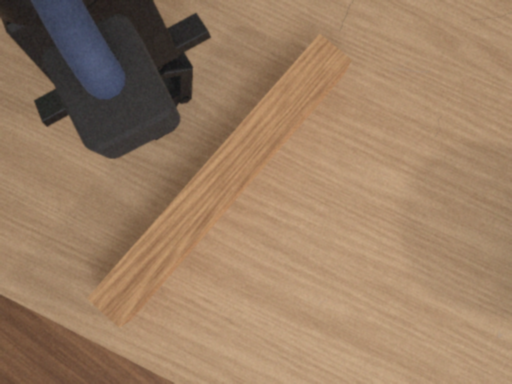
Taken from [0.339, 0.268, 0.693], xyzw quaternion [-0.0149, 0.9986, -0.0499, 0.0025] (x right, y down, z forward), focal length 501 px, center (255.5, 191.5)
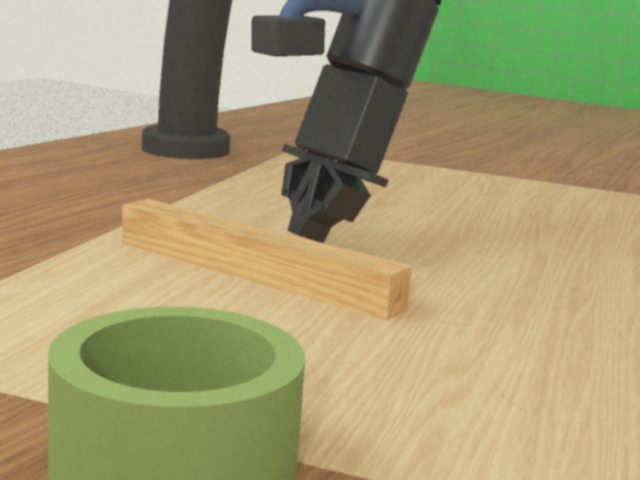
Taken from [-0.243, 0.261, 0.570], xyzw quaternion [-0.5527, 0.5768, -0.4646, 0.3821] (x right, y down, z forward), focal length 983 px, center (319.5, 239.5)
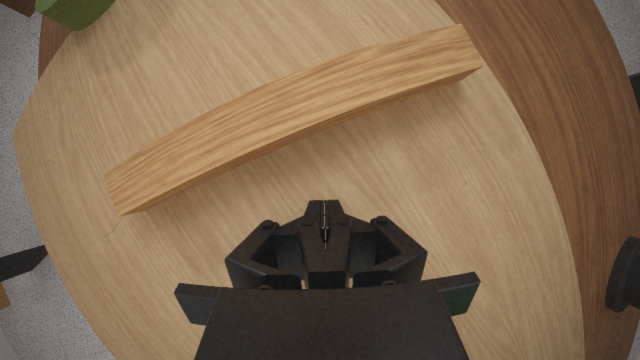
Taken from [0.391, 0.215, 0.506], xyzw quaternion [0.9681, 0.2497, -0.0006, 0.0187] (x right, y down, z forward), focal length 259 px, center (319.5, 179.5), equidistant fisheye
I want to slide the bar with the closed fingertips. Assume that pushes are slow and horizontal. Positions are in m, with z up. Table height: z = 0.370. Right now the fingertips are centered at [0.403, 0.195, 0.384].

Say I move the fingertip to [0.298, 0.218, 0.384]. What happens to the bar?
It slides, and turns clockwise by about 30° (seen from above).

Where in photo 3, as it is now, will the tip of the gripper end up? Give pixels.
[177, 86]

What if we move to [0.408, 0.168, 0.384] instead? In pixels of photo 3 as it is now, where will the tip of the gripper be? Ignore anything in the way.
[306, 270]

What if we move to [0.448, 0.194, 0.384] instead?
[401, 263]
